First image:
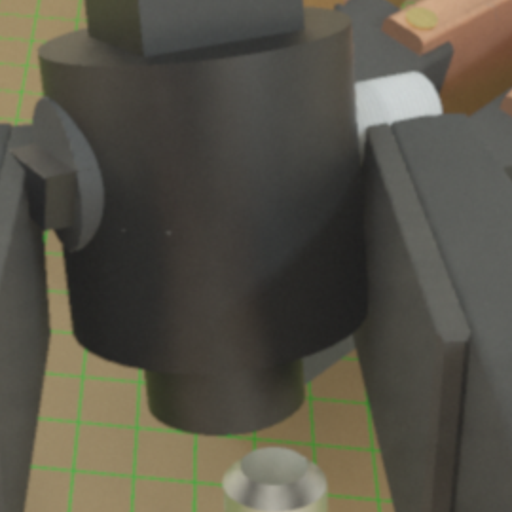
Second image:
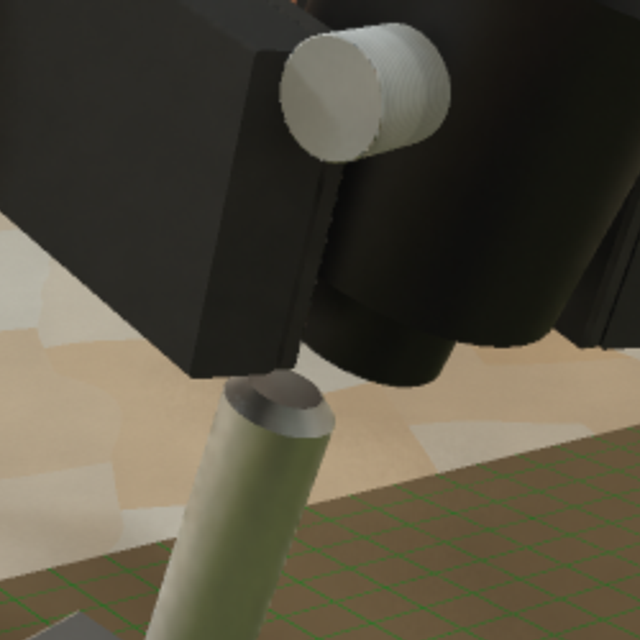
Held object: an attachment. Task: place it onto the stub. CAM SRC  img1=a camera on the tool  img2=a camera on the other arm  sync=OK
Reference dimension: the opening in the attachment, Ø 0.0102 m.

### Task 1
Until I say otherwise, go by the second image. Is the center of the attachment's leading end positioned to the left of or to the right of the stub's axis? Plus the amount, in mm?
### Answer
4.1 mm right
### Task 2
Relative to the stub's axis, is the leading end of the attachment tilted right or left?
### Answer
left
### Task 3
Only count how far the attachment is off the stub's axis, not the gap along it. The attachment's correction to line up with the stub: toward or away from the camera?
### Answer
Toward
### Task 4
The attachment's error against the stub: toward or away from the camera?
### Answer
Away
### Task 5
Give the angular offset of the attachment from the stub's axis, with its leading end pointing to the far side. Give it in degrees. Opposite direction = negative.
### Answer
2.2
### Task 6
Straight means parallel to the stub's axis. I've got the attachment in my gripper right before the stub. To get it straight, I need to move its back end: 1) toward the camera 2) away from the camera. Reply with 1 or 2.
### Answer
2
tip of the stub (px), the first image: (274,466)
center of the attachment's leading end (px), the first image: (226,400)
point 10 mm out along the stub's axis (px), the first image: (271,370)
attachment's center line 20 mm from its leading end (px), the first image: (206,192)
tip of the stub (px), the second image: (285,387)
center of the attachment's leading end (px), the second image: (359,332)
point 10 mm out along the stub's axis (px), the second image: (323,277)
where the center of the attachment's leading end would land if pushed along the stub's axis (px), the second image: (336,396)
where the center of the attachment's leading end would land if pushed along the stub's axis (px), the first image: (228,457)
